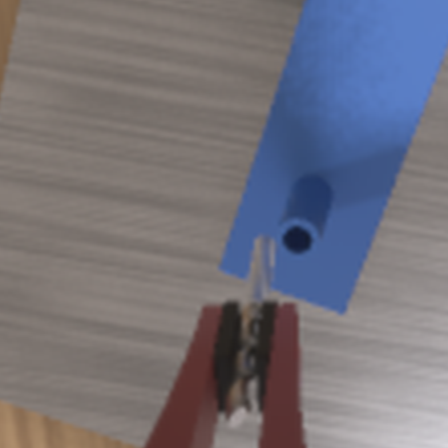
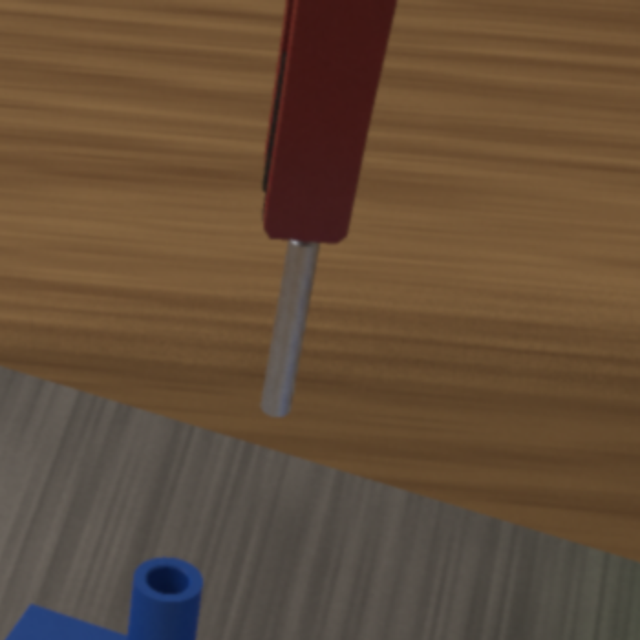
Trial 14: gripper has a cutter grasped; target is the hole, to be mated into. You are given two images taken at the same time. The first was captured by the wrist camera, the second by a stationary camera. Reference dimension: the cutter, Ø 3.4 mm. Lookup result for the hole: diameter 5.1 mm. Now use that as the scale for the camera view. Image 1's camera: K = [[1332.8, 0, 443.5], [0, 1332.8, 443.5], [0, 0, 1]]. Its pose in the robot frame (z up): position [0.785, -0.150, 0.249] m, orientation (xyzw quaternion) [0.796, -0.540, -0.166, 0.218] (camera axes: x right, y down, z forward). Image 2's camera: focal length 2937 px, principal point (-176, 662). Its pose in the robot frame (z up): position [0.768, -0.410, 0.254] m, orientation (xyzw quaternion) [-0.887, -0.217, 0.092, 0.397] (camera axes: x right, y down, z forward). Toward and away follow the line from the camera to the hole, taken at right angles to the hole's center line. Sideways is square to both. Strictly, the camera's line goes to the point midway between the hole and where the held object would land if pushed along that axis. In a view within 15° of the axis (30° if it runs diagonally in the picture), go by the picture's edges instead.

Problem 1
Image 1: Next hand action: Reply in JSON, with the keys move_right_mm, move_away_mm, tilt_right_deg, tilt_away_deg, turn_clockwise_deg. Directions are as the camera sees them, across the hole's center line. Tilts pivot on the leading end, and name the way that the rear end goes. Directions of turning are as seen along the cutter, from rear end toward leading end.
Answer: {"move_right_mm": 4.8, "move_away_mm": 8.7, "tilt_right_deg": -4, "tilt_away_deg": 3, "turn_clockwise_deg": 0}
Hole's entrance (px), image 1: (297, 240)
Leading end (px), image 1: (265, 244)
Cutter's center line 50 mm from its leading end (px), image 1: (240, 397)
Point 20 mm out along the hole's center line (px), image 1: (282, 288)
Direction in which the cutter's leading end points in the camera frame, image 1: [-0.05, -0.51, 0.86]
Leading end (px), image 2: (275, 409)
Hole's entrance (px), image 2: (168, 579)
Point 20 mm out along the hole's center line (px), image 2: (183, 445)
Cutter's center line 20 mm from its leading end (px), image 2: (299, 270)
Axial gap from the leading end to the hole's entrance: 24.9 mm
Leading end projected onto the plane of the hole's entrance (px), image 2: (251, 577)
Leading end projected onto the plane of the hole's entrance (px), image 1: (285, 187)
